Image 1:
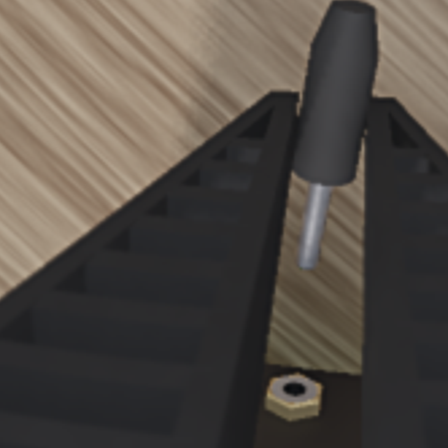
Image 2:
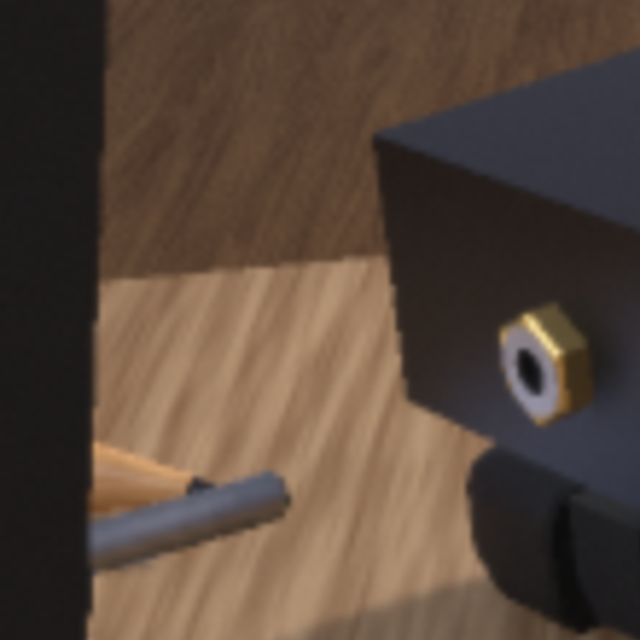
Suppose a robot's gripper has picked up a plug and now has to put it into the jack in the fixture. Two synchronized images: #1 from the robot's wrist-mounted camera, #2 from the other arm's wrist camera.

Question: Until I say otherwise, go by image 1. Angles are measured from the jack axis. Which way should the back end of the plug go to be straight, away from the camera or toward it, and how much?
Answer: Away from the camera, 2.9 degrees.
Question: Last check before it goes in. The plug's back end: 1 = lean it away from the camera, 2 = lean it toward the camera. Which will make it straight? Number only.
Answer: 1
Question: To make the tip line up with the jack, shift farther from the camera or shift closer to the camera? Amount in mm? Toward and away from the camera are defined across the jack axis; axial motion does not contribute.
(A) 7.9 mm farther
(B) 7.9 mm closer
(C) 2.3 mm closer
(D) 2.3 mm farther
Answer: C
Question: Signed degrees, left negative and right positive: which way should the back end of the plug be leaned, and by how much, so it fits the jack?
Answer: -5.7°
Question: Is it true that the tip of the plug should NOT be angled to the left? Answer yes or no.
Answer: yes
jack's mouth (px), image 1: x=294, y=389
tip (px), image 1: x=305, y=265
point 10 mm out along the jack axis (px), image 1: x=297, y=343
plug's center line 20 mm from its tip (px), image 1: x=325, y=159
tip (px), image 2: x=282, y=493
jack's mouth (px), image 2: x=530, y=371
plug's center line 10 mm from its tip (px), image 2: x=165, y=527
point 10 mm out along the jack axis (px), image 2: x=431, y=410
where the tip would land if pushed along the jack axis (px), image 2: x=530, y=396
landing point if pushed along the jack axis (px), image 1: x=299, y=381
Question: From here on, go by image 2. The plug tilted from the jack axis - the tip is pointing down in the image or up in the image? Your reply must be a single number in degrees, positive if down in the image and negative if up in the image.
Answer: +4.7
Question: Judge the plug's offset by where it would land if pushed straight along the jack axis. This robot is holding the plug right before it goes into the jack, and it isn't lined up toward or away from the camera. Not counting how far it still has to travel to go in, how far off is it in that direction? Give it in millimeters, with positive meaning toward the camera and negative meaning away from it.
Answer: -1.5 mm
